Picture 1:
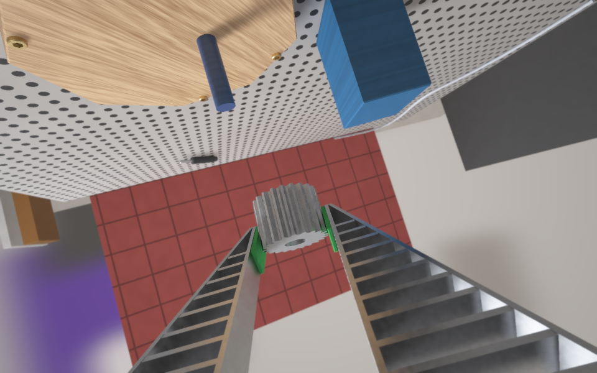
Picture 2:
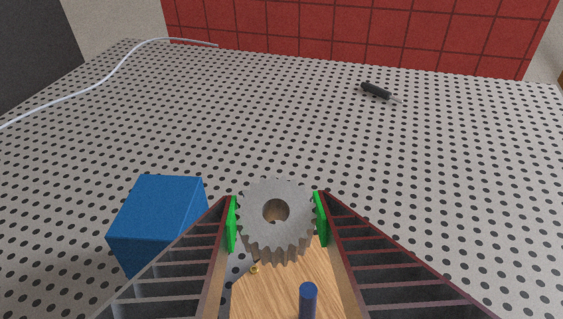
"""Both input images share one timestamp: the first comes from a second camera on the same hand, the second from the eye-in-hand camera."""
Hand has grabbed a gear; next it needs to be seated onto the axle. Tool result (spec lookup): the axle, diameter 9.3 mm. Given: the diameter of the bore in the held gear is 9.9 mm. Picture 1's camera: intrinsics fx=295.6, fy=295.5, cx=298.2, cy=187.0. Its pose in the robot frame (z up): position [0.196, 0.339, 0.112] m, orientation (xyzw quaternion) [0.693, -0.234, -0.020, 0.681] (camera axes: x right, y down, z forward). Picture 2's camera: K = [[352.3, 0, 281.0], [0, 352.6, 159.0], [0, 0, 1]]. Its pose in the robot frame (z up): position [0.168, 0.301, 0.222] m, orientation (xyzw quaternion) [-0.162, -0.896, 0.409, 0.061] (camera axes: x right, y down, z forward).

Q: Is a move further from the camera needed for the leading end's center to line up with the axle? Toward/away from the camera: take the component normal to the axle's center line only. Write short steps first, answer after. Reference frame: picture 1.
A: Picture 1: leading end at [284, 197], axle at [226, 107]
Picture 2: leading end at [276, 231], axle at [308, 289]
Let g be the gap along the axis, d the offset away from picture 1's camera, and s the offset to the right in picture 1
s ≈ 13.9 mm
In picture 1 it looks 44.0 mm out along the axis: 0.93 g + 0.38 d - 0.02 s = 44.0
In picture 2 it looks 21.3 mm out along the axis: 0.48 g + 0.88 d + 0.01 s = 21.3
Solving: g = 48.6 mm, d = -2.5 mm
=> Yes
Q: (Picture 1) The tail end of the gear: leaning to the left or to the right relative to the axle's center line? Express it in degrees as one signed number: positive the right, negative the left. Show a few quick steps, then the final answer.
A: Leading end at [284, 197]
20 mm back along its center line: [295, 239]
If it were straight, that would be at [297, 239]
The difference has a component of 2.4 px to the left
At about 2.27 px/mm, that's 2.4 / 2.27 = 1.1 mm
Its tail end leans asin(1.1 / 20) = 3° that way, so its leading end points to the right
=> -3
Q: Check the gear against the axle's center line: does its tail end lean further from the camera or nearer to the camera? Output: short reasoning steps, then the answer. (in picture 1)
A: If it were straight, the gear would be seen about 87° from end-on
It's seen about 69° from end-on
Its tail end leans 87 - 69 = 18° nearer to the camera, so its leading end points further from the camera
=> Nearer
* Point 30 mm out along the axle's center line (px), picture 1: [243, 167]
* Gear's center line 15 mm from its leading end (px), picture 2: [276, 217]
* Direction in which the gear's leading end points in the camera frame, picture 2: [0.01, 0.51, 0.86]
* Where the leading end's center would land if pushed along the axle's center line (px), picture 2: [280, 291]
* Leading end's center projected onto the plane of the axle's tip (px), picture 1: [254, 98]
